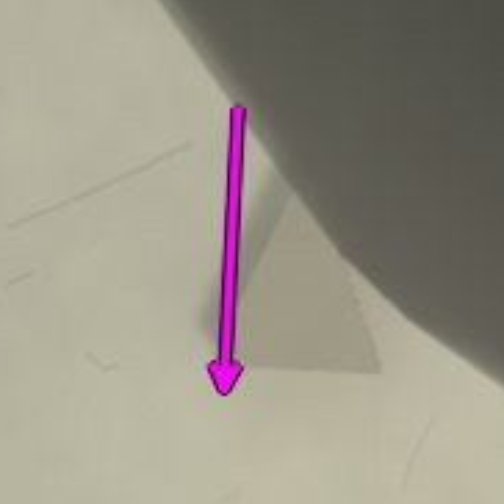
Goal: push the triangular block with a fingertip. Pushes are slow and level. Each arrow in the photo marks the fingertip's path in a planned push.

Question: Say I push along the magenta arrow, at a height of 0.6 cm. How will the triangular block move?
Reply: It slides, and turns counterclockwise by about 20° (seen from above).
